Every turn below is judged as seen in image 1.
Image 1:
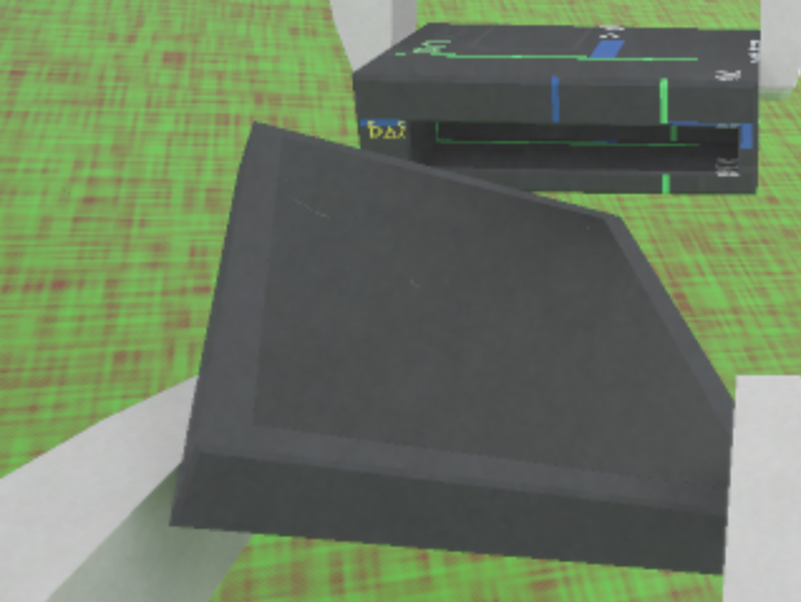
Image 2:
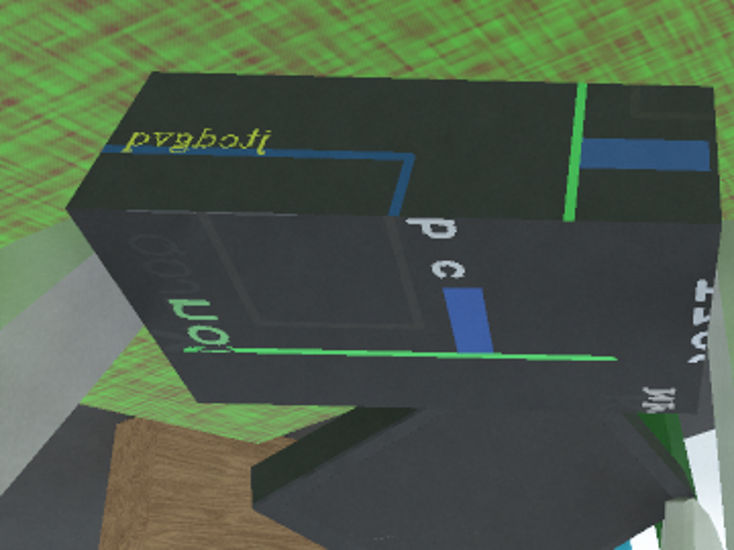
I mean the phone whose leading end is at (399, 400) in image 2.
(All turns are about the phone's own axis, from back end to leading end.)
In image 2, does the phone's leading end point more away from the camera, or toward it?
Toward

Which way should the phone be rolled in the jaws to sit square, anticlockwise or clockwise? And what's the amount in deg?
Anticlockwise, 23°

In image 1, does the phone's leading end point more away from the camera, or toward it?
Away

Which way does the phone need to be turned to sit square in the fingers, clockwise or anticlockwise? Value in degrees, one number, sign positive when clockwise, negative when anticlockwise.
-23
